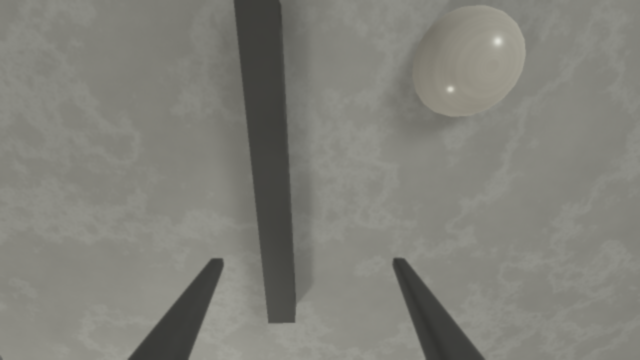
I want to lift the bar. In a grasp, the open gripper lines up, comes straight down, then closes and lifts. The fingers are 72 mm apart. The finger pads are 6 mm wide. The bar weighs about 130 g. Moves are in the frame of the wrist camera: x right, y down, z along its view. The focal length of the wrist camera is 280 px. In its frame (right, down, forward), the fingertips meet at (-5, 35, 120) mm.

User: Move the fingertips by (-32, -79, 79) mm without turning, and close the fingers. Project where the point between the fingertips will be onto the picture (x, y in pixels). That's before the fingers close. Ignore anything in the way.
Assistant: (268, 118)

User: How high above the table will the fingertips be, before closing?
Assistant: 11 mm

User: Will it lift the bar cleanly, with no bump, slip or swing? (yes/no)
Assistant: yes
